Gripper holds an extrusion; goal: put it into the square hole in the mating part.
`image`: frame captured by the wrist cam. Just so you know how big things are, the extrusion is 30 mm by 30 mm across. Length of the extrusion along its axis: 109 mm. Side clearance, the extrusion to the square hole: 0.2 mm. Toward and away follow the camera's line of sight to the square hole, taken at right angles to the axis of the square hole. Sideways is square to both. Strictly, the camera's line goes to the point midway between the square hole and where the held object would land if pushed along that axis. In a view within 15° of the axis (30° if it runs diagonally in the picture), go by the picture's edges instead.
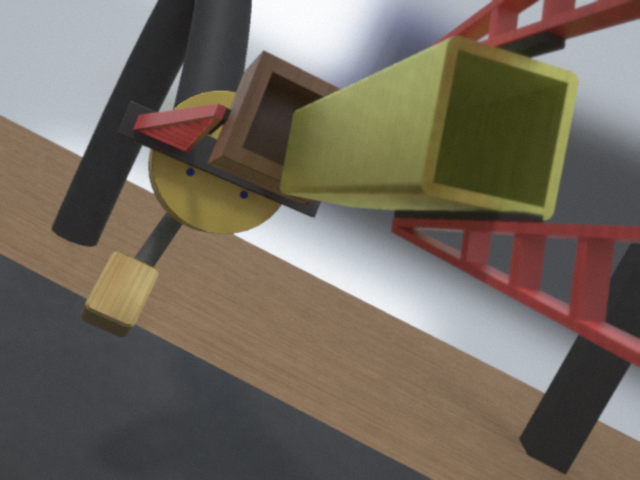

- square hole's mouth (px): (294, 126)
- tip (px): (326, 159)
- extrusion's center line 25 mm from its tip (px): (350, 155)
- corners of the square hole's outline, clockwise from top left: (272, 71), (344, 107), (316, 180), (242, 147)
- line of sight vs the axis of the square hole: 18 degrees
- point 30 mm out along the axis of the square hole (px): (320, 113)
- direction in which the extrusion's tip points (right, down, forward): [-0.30, -0.07, 0.95]
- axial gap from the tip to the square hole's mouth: 1.03 cm
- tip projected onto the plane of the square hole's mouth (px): (317, 162)
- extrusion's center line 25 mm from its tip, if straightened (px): (351, 152)
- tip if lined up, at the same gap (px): (302, 122)

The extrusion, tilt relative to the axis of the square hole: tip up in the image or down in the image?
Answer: up

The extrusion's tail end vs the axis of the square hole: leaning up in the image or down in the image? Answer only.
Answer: down

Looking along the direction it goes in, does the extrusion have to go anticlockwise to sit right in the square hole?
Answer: No

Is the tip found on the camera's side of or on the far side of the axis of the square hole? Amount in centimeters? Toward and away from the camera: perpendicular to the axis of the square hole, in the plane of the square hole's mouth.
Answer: 0.35 cm to the far side

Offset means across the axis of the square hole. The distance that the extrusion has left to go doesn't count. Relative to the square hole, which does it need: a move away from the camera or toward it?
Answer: toward

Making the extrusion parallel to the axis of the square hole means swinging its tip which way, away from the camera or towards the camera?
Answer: towards

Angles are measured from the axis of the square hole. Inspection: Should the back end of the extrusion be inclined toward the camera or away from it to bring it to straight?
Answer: The back end should be inclined 2° away from the camera.
